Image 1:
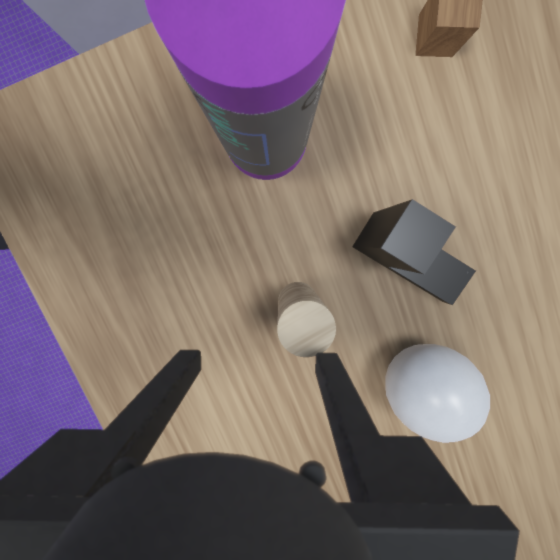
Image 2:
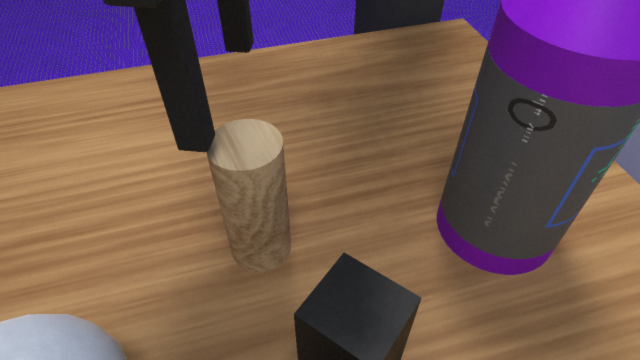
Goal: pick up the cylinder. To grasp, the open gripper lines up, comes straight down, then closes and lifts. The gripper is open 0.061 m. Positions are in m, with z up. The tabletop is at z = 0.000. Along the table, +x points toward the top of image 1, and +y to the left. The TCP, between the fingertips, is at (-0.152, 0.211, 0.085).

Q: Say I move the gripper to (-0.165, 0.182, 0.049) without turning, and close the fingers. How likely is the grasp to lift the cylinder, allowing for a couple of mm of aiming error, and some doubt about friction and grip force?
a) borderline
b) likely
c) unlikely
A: c
